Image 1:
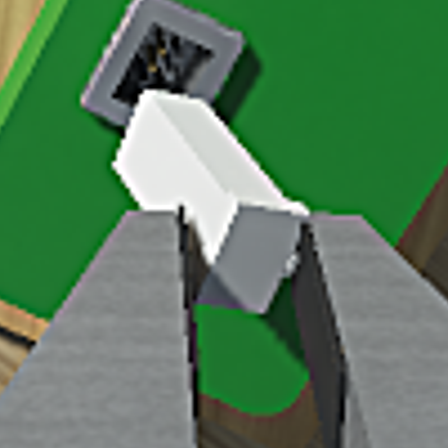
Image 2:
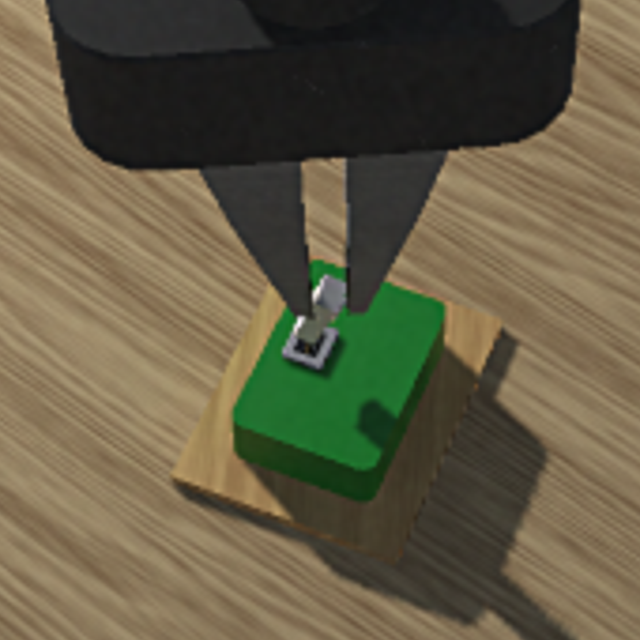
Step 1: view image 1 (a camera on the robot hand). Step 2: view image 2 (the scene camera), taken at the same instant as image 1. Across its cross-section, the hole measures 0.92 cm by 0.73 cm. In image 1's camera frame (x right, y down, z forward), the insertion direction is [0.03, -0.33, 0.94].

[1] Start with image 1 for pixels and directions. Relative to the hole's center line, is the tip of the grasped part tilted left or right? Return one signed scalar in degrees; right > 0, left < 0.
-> -17
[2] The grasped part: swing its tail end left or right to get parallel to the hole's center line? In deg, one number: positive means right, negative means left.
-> -17
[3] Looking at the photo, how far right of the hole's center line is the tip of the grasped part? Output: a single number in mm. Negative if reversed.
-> -1.3
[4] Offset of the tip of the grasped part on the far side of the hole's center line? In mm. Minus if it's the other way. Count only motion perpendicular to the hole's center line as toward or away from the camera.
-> 1.9
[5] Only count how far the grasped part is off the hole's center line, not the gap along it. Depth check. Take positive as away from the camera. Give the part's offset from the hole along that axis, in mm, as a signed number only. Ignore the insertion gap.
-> +1.9
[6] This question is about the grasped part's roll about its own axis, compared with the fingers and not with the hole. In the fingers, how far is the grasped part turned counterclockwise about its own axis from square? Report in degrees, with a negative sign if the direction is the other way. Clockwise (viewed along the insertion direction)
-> -21
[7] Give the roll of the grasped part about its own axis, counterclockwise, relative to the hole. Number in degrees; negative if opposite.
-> 7
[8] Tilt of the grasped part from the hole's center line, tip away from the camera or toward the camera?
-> toward
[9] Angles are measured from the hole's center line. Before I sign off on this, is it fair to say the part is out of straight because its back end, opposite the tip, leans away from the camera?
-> Yes
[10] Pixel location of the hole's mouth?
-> (163,75)
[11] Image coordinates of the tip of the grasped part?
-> (157,131)
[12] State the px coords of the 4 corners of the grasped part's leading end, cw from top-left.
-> (143,86), (202,99), (170,173), (112,163)
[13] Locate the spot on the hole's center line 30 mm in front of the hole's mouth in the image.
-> (180,191)
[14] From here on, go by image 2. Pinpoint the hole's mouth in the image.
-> (310,342)
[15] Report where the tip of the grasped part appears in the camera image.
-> (306,328)
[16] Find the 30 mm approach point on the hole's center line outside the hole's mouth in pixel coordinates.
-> (309,283)
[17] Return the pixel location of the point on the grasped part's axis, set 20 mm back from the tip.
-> (329,297)
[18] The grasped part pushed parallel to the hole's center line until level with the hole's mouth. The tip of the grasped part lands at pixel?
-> (307,348)
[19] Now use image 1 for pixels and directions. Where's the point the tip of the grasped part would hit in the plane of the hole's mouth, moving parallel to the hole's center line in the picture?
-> (152,94)
